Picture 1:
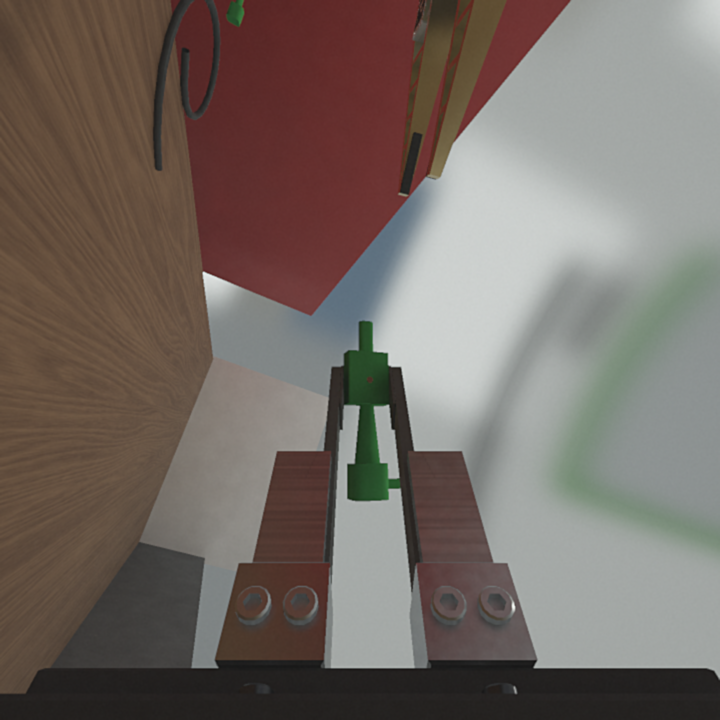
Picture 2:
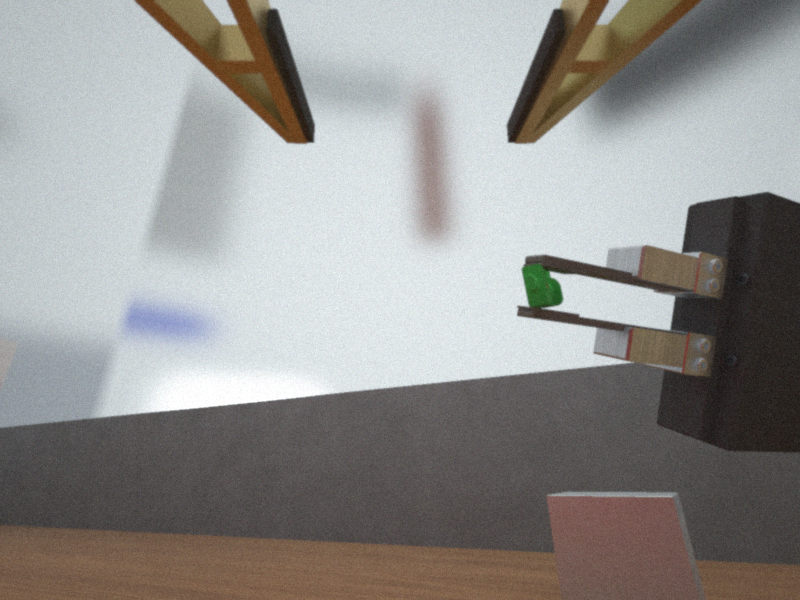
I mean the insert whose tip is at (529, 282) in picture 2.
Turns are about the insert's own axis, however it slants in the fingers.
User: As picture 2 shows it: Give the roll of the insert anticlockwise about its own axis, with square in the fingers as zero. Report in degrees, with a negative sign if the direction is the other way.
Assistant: 19

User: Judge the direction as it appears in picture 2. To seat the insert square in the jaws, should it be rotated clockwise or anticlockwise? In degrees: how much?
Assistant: 19° clockwise

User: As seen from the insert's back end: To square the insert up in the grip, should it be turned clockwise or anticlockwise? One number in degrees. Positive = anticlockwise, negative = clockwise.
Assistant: 19

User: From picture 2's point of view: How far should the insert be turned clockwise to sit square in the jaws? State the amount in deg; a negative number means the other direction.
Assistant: 19
